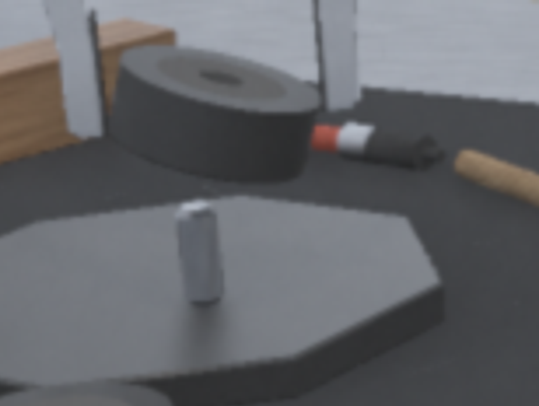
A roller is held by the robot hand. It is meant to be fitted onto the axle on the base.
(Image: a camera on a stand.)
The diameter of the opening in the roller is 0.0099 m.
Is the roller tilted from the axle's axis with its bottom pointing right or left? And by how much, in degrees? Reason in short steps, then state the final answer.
Bottom at [206, 149]
10 mm back along its center line: [215, 106]
If it were straight, that would be at [201, 105]
The difference has a component of 13.8 px right
At about 4.49 px/mm, that's 13.8 / 4.49 = 3.1 mm
Its tail end leans asin(3.1 / 10) = 18° that way, so its bottom points left
Final answer: left, 18°
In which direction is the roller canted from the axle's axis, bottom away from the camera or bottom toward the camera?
away
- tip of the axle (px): [195, 205]
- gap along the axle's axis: 12.6 mm
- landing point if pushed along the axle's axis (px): [211, 204]
